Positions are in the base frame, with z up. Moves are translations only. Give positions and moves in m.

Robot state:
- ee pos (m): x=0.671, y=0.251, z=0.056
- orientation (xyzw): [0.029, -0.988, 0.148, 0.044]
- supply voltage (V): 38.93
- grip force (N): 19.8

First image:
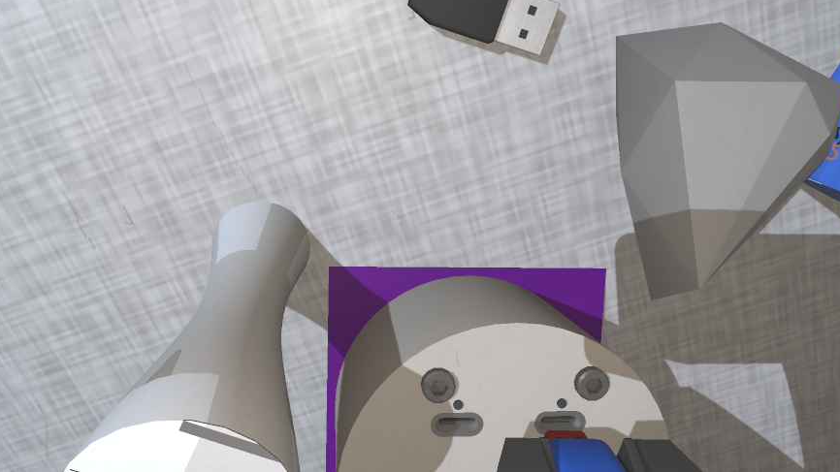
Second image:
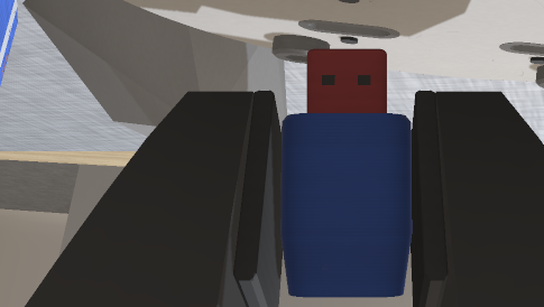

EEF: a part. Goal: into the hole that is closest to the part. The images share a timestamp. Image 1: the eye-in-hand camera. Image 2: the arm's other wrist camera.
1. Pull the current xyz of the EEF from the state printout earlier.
x=0.671, y=0.251, z=0.056
